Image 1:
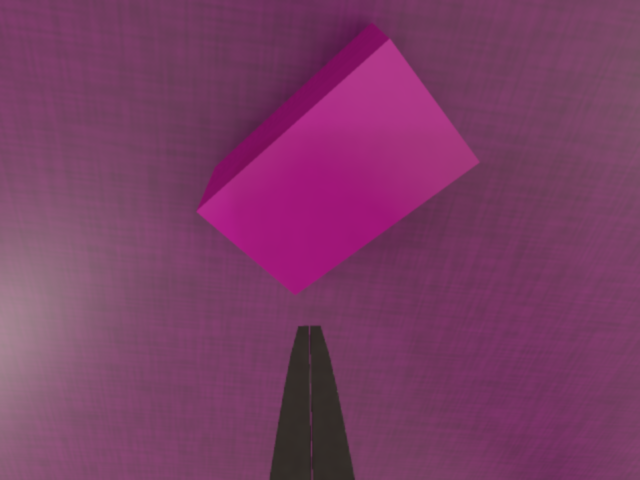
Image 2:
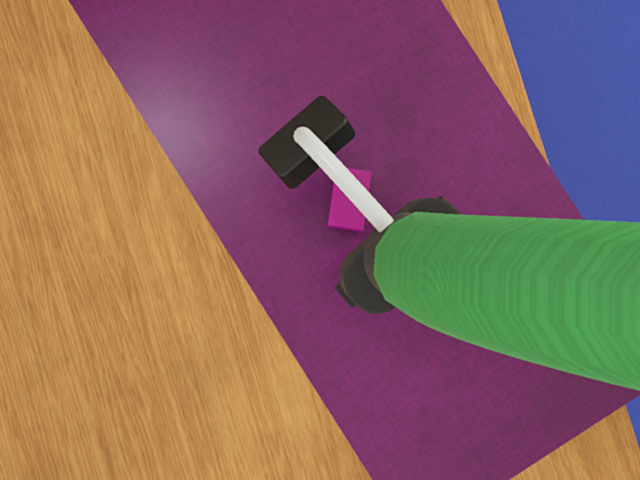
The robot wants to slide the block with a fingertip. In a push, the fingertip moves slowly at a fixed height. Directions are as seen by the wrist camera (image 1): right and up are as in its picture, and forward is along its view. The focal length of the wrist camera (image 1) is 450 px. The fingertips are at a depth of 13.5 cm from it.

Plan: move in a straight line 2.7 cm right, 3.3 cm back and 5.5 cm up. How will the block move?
It slides, and turns counterclockwise by about 20° (seen from above).
